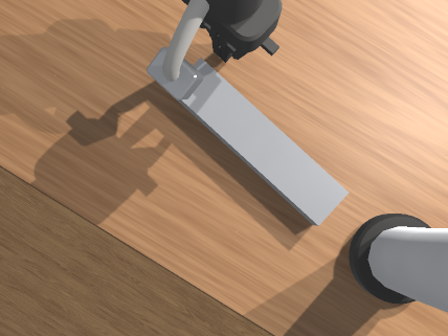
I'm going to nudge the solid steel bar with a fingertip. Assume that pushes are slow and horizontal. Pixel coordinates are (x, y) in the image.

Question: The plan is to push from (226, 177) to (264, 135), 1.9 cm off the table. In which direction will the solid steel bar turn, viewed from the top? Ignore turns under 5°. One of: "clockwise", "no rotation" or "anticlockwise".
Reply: no rotation
